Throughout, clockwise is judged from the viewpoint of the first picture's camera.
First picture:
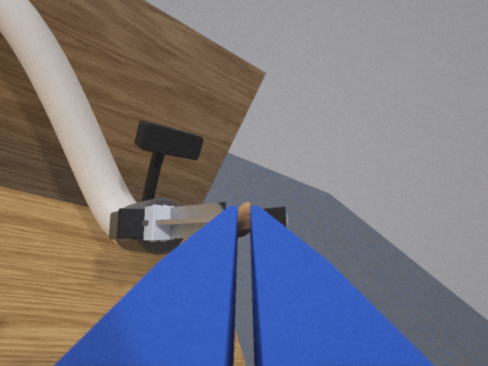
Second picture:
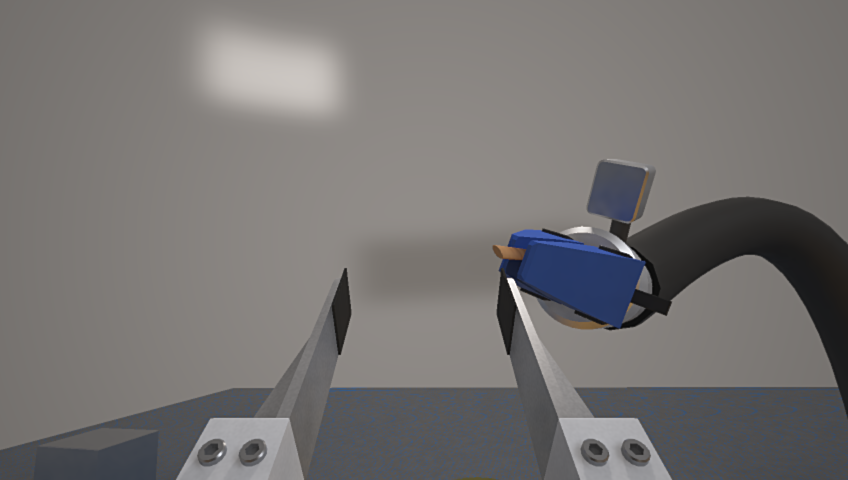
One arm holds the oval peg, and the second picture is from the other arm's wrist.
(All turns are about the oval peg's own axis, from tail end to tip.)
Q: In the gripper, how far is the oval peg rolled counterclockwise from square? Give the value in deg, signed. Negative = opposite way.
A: 31.9
